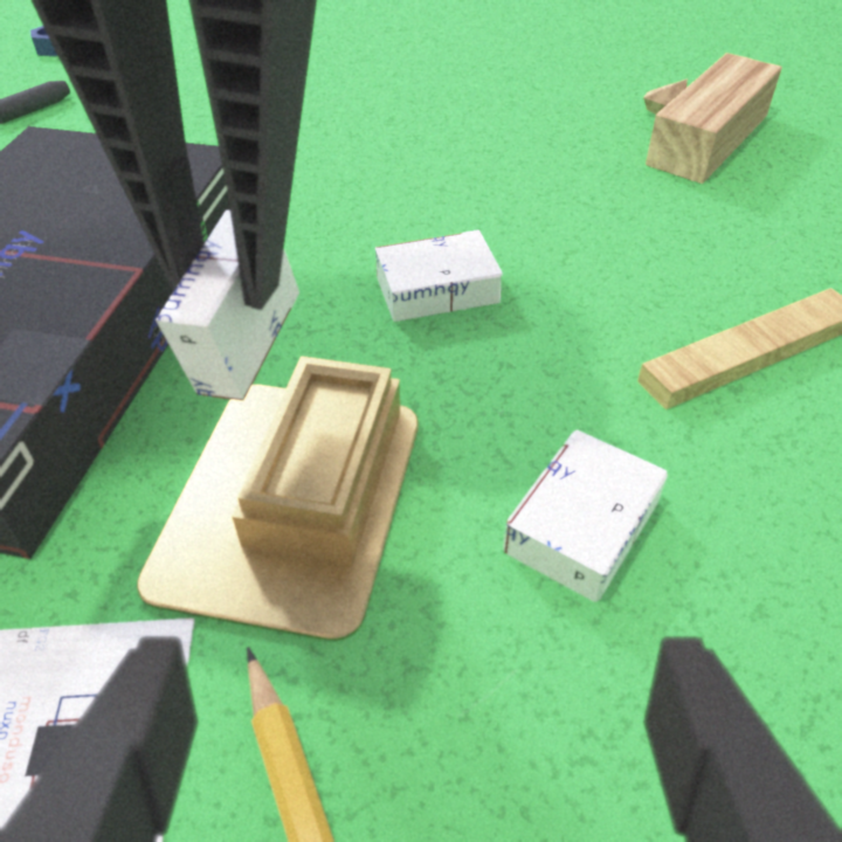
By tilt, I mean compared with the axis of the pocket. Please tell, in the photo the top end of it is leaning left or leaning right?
left
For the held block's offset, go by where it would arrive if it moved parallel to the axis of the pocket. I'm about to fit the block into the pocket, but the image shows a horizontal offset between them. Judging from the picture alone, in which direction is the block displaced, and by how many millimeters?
Left, 14.1 mm.
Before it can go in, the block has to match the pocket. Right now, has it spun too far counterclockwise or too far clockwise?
clockwise
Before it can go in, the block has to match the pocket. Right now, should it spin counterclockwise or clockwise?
counterclockwise
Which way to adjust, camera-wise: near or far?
Near.
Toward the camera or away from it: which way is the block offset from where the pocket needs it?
Away
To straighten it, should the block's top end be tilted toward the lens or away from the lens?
Away from the lens, 3 degrees.
